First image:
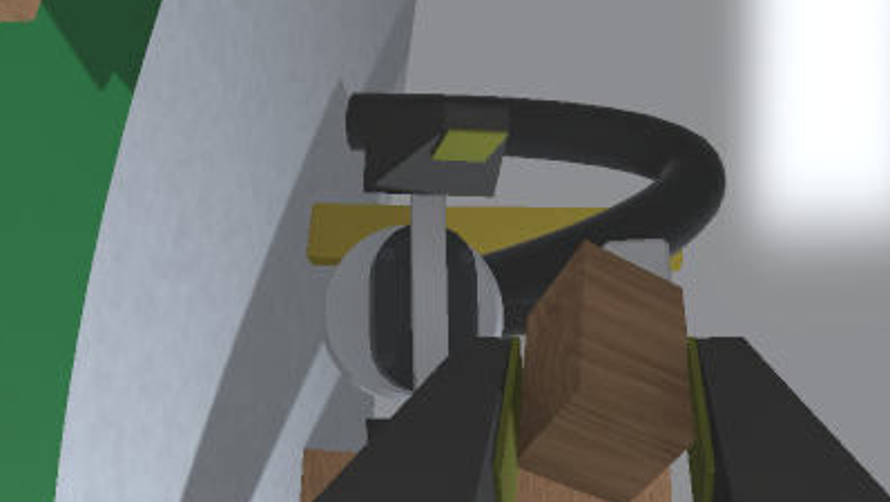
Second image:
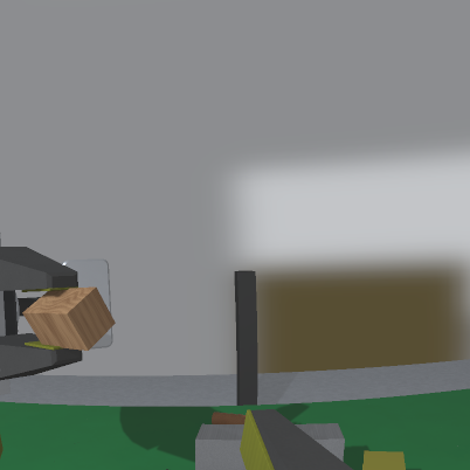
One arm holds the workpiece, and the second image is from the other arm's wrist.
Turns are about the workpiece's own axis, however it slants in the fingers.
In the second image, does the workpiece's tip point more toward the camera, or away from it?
toward
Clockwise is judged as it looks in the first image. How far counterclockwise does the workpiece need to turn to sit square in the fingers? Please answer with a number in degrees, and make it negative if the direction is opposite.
32
